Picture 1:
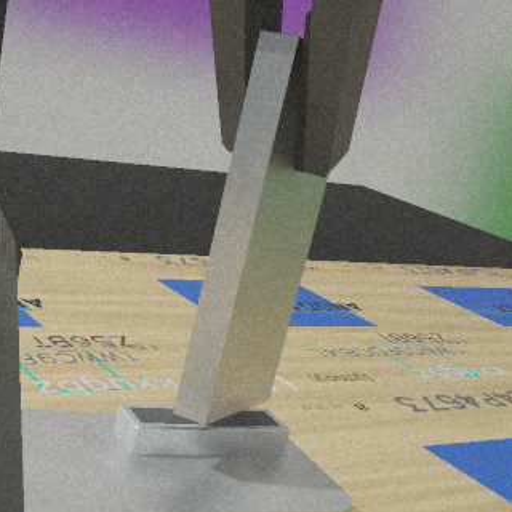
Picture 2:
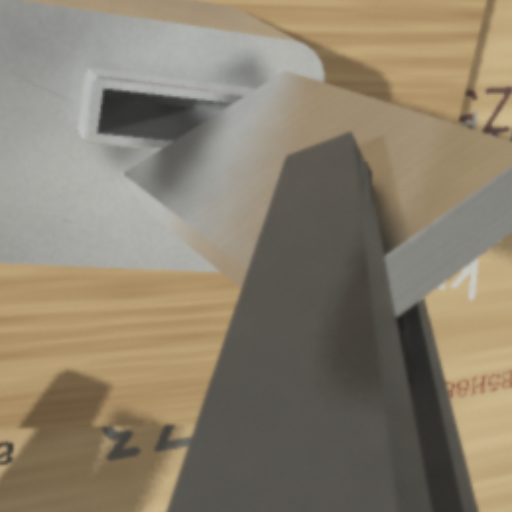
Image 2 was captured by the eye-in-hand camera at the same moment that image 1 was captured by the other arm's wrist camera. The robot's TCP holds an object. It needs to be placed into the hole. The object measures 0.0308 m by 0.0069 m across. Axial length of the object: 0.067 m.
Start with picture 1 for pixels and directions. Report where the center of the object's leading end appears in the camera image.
(223, 407)

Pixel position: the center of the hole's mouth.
(205, 416)

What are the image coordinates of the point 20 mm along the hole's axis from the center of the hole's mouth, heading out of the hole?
(229, 323)

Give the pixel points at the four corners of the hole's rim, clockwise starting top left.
(128, 407), (264, 411), (280, 426), (141, 423)

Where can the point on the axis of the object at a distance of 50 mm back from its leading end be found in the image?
(287, 148)

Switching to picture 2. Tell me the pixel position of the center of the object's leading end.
(215, 138)

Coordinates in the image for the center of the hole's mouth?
(197, 121)

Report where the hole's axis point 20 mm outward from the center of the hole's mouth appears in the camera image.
(236, 156)

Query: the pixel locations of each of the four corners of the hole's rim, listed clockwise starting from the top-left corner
(103, 87), (291, 110), (284, 152), (96, 133)

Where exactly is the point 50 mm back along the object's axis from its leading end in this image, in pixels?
(361, 215)

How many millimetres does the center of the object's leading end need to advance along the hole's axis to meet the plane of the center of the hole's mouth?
3.0 mm

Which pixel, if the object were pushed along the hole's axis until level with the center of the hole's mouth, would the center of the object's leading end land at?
(210, 133)

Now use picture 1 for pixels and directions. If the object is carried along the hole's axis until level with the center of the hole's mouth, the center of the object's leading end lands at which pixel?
(220, 421)

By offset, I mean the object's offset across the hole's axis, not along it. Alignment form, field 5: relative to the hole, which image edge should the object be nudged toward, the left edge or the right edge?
Left edge

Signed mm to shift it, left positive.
3.0 mm

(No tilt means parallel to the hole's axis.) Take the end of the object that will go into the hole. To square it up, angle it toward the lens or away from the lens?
Away from the lens

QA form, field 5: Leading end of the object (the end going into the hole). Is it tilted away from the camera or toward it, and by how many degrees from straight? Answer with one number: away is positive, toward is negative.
-6°

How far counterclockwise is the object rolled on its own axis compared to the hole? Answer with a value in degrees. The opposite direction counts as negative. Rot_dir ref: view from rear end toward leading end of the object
37

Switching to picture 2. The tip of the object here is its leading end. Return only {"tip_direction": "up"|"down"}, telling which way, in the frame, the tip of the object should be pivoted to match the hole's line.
{"tip_direction": "up"}

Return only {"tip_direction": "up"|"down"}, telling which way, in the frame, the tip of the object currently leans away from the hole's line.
{"tip_direction": "down"}

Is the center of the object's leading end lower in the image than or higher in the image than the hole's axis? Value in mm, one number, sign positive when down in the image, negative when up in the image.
2.3

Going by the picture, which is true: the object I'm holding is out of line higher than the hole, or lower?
lower
